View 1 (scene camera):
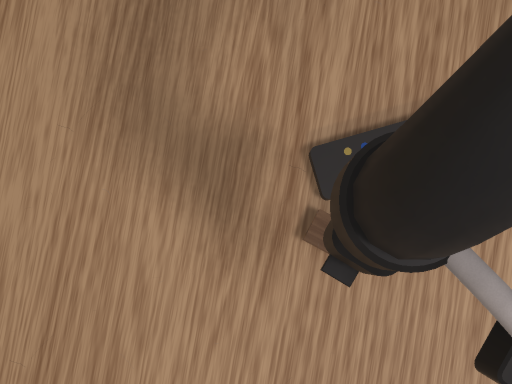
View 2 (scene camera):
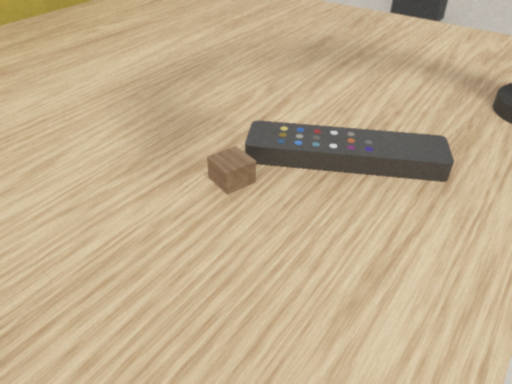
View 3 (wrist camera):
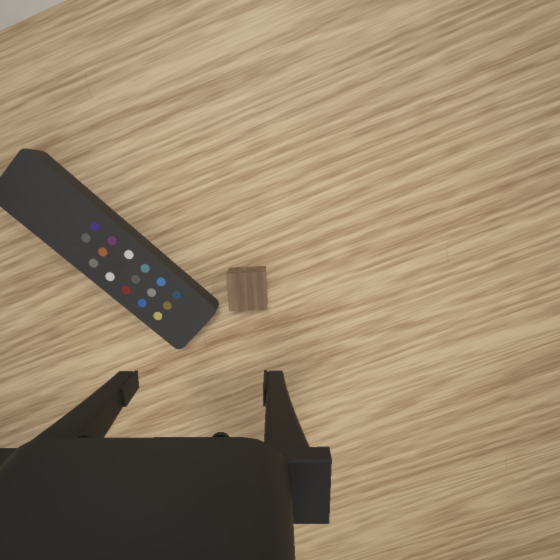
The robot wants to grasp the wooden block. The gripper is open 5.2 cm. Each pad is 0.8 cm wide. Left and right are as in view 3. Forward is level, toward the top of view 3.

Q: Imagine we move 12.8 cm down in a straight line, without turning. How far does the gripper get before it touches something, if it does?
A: All the way
